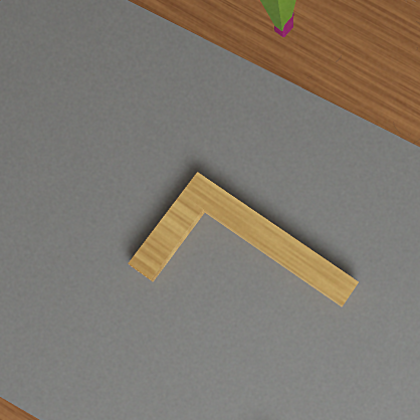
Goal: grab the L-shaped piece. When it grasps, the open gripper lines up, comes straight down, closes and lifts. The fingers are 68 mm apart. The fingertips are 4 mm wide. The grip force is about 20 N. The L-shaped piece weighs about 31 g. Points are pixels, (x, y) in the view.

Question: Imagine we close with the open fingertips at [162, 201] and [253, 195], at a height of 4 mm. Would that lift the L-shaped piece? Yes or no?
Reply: No
